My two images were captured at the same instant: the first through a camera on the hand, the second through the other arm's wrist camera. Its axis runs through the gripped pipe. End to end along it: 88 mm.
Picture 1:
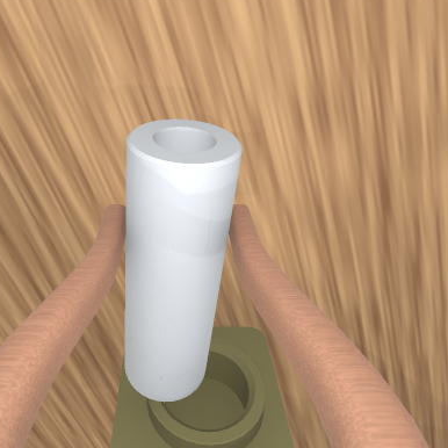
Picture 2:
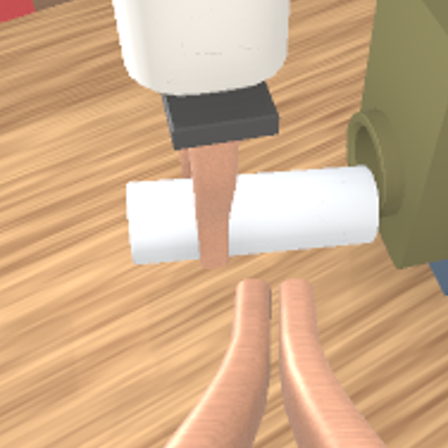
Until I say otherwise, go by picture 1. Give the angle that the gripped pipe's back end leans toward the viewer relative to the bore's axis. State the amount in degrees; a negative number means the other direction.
4
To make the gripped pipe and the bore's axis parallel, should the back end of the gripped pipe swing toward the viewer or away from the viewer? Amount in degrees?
4° away
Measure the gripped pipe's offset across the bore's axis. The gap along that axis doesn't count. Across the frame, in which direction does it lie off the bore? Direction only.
left
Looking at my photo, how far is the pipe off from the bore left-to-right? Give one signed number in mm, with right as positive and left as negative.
-14.4 mm
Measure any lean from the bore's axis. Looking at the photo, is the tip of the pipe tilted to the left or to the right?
To the left.
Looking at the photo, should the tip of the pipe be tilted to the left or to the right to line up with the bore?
To the right.
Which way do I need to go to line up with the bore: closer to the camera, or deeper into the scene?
Closer to the camera.
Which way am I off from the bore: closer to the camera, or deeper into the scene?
Deeper into the scene.
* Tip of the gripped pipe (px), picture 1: (165,361)
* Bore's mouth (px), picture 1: (205,382)
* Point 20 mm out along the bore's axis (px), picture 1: (207,340)
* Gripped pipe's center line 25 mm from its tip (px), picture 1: (169,312)
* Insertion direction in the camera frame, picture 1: [0.00, 0.91, 0.41]
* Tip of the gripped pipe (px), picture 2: (365,204)
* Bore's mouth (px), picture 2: (363,166)
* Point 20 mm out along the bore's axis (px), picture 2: (314,175)
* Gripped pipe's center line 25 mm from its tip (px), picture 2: (301,209)
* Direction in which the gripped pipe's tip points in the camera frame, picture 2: [0.98, -0.09, 0.18]
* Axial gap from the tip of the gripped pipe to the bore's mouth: 0.0035 m
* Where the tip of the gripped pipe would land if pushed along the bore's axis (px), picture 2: (374,202)
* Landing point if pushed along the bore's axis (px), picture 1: (165,368)
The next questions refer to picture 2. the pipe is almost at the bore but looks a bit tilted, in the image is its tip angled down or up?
its tip is angled down.
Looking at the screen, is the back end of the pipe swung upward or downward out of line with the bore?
upward
